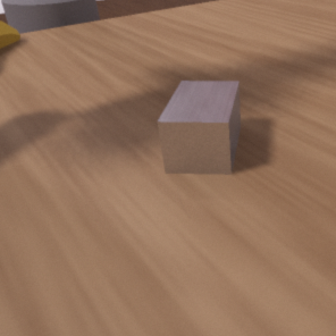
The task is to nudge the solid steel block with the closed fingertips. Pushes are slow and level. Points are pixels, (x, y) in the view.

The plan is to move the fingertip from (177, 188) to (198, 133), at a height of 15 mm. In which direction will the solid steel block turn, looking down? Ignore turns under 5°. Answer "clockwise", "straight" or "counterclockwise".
straight

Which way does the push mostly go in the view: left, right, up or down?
up
